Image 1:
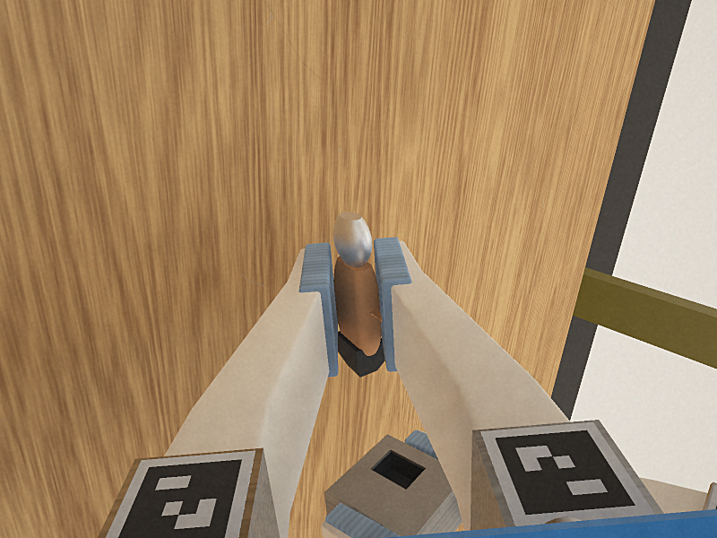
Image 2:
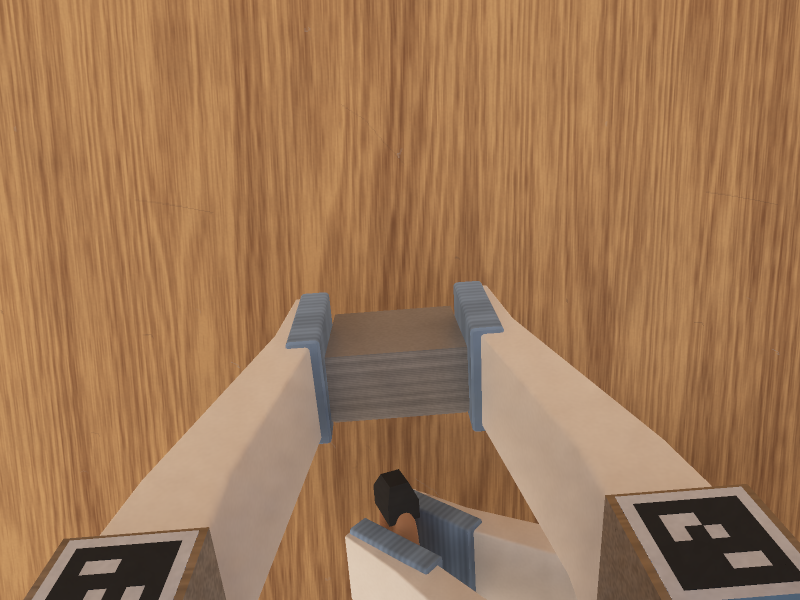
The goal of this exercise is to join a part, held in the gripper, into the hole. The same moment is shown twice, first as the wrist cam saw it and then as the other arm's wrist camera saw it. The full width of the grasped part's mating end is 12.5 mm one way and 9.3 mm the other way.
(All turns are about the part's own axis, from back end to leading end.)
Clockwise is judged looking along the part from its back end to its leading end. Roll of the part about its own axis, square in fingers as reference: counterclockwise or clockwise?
counterclockwise
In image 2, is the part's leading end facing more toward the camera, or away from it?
toward
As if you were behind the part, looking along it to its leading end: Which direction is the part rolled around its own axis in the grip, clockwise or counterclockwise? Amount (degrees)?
counterclockwise, 28 degrees
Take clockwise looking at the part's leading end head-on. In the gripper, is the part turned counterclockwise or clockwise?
clockwise
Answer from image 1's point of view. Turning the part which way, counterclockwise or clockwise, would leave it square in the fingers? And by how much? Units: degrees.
clockwise, 28 degrees
